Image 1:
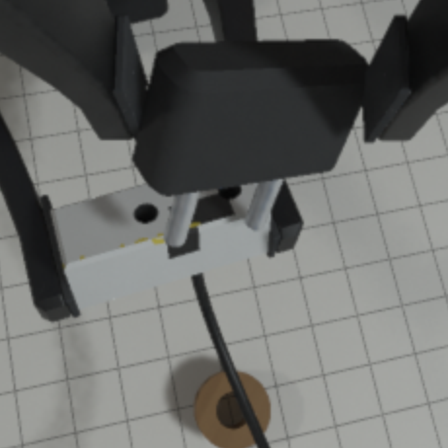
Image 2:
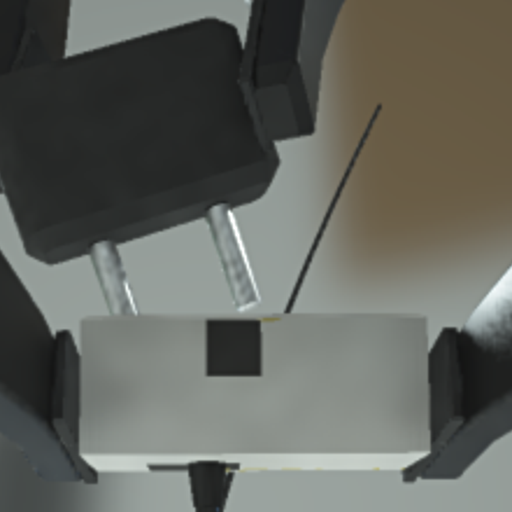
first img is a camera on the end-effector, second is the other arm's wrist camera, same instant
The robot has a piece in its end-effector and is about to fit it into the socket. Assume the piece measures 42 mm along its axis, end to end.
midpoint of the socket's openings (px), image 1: (188, 201)
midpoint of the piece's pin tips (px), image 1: (214, 232)
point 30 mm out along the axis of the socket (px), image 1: (181, 107)
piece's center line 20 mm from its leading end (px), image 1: (241, 154)
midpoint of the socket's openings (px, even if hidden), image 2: (206, 331)
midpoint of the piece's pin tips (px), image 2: (194, 327)
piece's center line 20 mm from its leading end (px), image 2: (150, 201)
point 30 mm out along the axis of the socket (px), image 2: (205, 124)
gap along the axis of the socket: 4 mm
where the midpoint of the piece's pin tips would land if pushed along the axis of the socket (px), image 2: (194, 355)
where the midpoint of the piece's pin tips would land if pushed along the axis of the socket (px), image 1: (215, 244)
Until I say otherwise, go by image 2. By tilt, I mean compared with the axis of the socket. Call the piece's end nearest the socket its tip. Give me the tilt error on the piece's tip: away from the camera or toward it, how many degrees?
Away from the camera, 9°
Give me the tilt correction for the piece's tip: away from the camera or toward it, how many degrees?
Toward the camera, 9°
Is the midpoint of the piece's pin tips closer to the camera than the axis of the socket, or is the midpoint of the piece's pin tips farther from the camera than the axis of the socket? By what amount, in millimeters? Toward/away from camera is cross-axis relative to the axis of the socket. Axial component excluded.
12 mm farther
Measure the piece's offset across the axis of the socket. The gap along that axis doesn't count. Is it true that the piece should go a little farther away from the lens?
No
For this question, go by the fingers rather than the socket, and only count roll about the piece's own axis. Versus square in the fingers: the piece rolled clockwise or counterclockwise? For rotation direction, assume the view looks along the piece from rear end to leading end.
counterclockwise
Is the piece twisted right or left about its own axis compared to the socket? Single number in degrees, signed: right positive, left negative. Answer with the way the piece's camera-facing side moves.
8
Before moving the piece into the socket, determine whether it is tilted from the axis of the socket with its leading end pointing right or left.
right
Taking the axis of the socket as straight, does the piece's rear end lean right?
no
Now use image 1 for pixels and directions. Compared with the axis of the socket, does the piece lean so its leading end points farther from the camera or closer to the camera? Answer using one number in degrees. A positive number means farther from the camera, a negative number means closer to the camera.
-14
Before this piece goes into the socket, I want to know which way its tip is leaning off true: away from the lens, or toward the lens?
Toward the lens
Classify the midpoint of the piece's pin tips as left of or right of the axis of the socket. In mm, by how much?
5 mm right
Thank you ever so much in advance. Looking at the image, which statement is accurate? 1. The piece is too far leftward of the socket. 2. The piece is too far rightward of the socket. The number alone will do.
2
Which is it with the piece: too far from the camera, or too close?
Too close to the camera, 11 mm.
